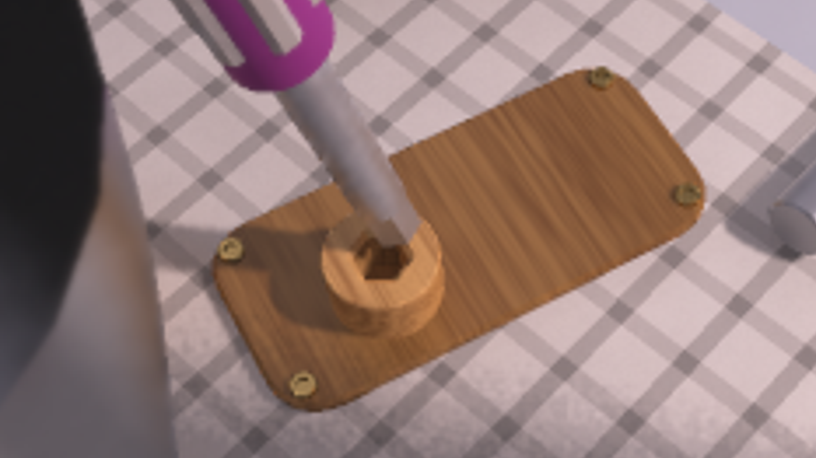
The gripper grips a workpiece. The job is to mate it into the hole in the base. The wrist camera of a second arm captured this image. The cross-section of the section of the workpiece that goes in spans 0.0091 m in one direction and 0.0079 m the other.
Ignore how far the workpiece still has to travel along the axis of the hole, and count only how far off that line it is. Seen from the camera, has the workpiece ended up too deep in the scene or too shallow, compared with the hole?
Too deep
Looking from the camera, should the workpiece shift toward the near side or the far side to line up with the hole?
Near side
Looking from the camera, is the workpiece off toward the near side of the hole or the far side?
Far side
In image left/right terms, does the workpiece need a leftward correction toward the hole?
Yes
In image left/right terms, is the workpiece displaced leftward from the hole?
No
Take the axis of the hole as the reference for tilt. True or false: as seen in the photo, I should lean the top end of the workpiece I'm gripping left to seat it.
False
